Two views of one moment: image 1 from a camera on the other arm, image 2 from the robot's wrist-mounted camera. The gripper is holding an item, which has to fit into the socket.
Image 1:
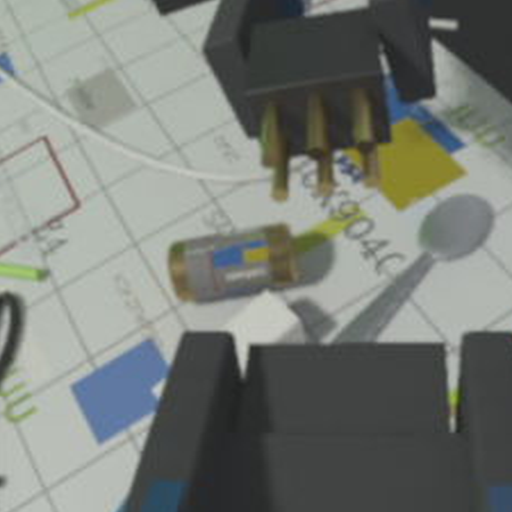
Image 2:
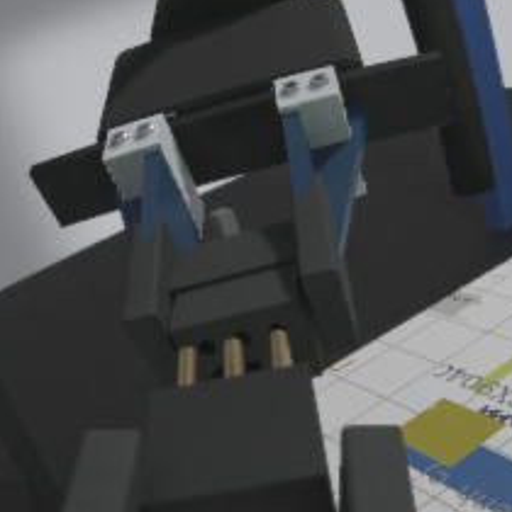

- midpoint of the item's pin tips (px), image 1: (321, 172)
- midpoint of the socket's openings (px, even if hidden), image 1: (350, 380)
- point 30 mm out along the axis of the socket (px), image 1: (354, 244)
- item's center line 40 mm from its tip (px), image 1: (320, 49)
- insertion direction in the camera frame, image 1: [0.01, 0.78, -0.63]
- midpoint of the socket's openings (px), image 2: (247, 354)
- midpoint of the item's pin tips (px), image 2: (237, 364)
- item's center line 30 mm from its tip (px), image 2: (243, 481)
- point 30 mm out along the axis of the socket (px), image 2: (243, 444)
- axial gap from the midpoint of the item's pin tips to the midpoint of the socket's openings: 2.97 cm
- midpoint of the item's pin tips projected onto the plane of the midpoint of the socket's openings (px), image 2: (243, 280)
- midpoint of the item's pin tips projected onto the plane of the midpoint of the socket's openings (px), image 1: (308, 312)

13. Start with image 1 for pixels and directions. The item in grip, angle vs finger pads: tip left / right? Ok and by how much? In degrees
right, 4 degrees

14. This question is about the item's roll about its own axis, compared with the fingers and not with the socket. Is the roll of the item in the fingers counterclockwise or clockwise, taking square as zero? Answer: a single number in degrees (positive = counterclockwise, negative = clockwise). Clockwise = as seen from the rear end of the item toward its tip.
8

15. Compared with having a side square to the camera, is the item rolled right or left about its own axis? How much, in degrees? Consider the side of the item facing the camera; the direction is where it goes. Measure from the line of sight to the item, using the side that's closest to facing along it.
left, 10 degrees

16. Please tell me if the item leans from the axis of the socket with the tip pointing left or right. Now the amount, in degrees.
right, 4 degrees

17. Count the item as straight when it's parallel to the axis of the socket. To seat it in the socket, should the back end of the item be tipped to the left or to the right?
right

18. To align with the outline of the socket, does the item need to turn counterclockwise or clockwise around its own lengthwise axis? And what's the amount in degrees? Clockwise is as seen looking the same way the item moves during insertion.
counterclockwise, 6 degrees

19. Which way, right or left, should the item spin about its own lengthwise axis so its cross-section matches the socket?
right

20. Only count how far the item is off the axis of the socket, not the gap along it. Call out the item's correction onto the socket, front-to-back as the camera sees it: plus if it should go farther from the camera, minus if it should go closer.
+17.7 mm

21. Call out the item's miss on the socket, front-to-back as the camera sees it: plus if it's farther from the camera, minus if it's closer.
-17.7 mm

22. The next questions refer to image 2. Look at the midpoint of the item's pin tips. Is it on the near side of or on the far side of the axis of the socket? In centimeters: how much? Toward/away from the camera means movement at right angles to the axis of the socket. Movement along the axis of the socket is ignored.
near side, 1.88 cm

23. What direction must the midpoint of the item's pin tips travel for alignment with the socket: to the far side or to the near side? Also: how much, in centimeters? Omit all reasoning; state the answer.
far side, 1.88 cm
